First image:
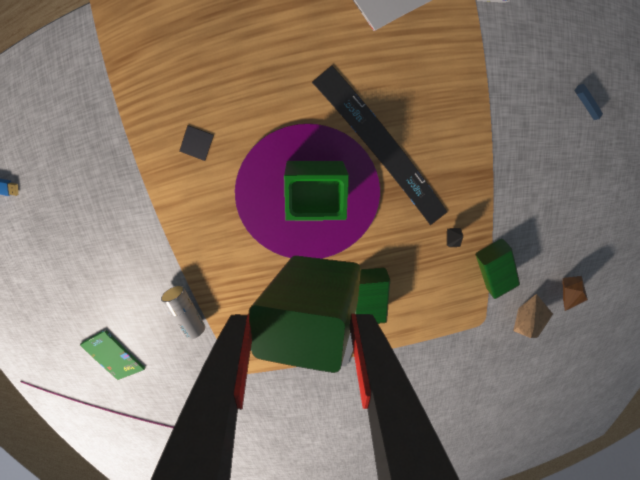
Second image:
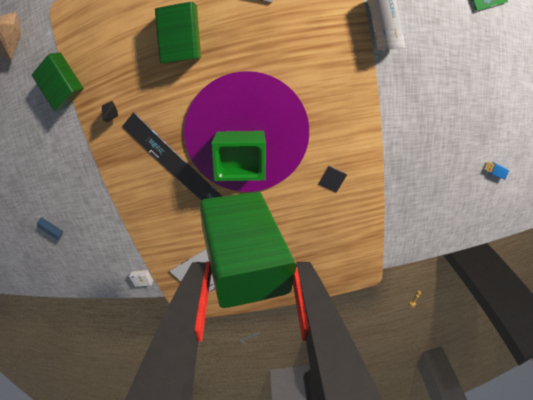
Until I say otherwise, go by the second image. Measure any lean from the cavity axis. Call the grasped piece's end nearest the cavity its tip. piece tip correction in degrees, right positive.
16

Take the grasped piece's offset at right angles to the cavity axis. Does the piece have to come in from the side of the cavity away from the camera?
No

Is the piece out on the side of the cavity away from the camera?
No

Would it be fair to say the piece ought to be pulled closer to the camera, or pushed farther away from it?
pushed

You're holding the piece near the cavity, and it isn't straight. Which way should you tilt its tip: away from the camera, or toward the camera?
away
